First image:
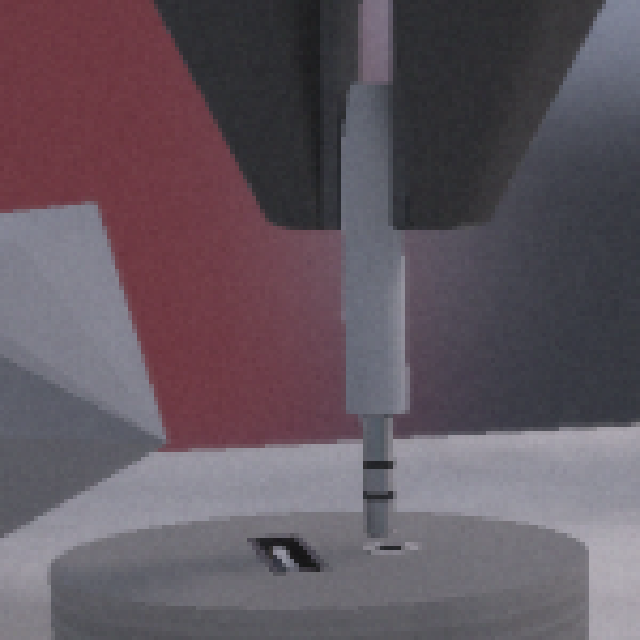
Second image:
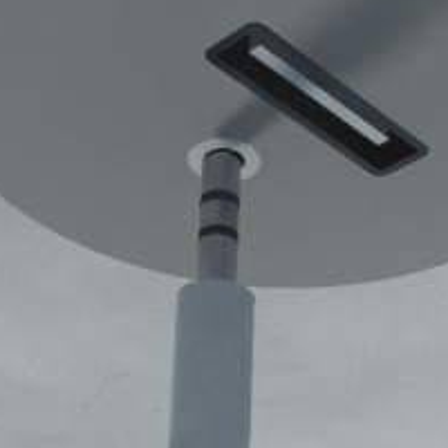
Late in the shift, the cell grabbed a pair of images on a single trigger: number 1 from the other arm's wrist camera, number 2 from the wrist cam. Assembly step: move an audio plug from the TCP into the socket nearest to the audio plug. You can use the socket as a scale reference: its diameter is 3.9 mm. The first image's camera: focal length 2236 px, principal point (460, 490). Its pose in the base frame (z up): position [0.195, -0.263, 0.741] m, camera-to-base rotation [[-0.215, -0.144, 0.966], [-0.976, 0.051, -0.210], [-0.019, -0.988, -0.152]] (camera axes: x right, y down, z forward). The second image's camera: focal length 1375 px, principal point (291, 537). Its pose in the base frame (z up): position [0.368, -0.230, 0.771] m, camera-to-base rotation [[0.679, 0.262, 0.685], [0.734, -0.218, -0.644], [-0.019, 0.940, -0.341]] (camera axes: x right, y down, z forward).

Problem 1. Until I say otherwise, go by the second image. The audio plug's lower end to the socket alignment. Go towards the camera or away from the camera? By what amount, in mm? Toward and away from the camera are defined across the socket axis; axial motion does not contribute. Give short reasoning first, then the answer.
The second image: leading end at (221, 160), socket at (224, 160)
The first image: leading end at (379, 535), socket at (391, 547)
Let g be the gap along the axis, d the offset away from the second image's camera, and s the offset to the right in the second image
s ≈ -0.2 mm
In the second image it looks 0.0 mm out along the axis: 0.82 g + 0.58 d = 0.0
In the first image it looks -1.3 mm across the axis (right is positive): 0.6 d - 0.8 s = -1.3
Solving: g = 1.7 mm, d = -2.4 mm
=> 2.4 mm away
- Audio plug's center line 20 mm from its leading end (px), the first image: (375, 358)
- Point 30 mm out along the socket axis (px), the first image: (384, 282)
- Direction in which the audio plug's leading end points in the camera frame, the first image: [0.02, 0.99, 0.15]
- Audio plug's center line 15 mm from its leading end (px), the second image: (215, 309)
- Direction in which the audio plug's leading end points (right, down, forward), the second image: [0.02, -0.94, 0.34]
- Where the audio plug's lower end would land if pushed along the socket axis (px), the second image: (222, 144)
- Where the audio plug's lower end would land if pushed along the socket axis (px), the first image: (380, 550)
